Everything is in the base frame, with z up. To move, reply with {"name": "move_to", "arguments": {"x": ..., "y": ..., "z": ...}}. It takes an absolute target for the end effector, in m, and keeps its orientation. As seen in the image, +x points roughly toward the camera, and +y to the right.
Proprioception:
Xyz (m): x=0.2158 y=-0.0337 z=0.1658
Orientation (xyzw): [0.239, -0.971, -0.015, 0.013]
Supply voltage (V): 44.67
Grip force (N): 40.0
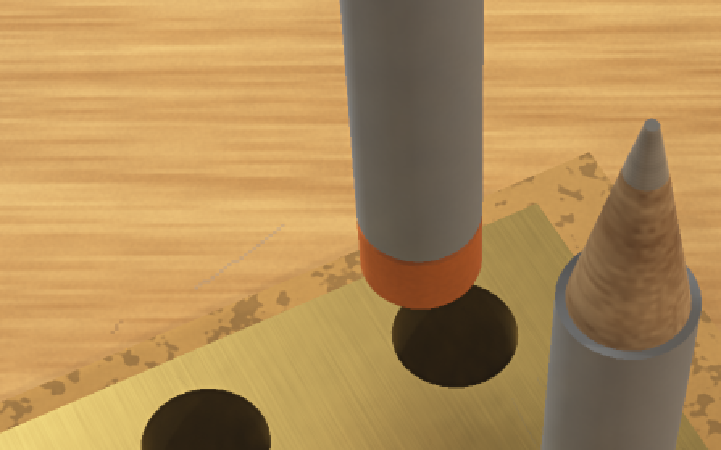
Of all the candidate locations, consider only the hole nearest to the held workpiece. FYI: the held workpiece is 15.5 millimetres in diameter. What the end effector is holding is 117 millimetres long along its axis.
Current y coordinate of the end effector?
-0.0337
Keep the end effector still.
{"name": "move_to", "arguments": {"x": 0.2158, "y": -0.0337, "z": 0.1658}}
